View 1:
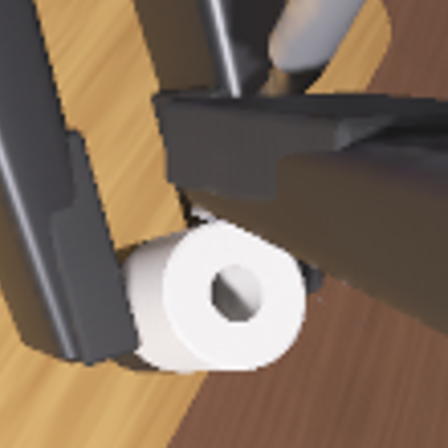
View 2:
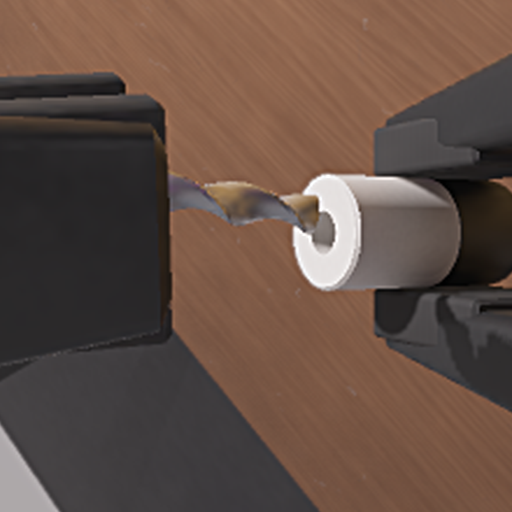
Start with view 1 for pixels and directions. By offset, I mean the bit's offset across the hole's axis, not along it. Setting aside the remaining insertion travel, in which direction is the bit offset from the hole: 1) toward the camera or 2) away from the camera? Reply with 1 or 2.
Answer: 1

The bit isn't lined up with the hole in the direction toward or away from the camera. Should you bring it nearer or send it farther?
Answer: Farther

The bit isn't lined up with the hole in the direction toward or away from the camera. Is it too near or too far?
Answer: Too near

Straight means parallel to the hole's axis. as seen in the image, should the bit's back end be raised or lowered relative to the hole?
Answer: it should be lowered.

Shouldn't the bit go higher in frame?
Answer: No

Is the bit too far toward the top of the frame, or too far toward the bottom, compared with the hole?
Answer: Too far toward the top

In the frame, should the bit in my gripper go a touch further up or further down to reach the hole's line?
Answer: down

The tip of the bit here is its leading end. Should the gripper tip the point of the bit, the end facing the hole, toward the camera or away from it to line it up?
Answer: Toward the camera

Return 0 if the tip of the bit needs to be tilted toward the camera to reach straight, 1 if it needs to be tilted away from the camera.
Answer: 0
